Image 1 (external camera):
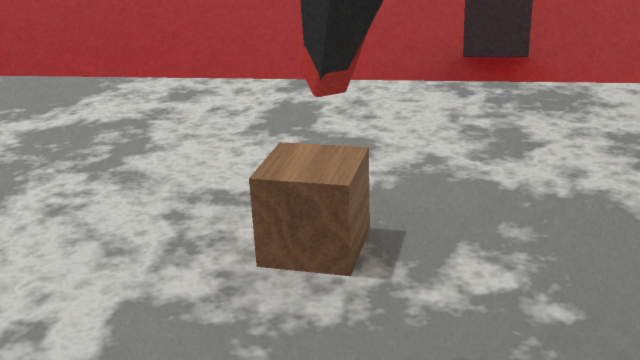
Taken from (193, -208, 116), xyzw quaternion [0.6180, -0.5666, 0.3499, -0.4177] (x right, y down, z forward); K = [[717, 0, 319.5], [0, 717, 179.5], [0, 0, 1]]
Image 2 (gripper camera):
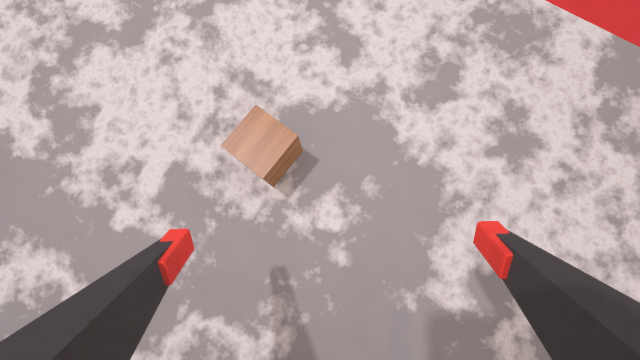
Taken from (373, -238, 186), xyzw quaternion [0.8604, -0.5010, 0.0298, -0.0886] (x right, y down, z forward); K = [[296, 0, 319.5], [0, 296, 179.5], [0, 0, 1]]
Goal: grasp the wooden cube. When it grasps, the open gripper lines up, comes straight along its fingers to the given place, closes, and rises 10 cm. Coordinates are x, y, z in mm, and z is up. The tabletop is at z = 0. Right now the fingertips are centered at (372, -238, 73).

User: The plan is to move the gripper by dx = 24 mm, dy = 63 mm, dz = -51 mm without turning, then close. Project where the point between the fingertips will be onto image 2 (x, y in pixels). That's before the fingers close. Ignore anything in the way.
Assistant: (257, 143)

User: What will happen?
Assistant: It's held firmly, and lifts cleanly.
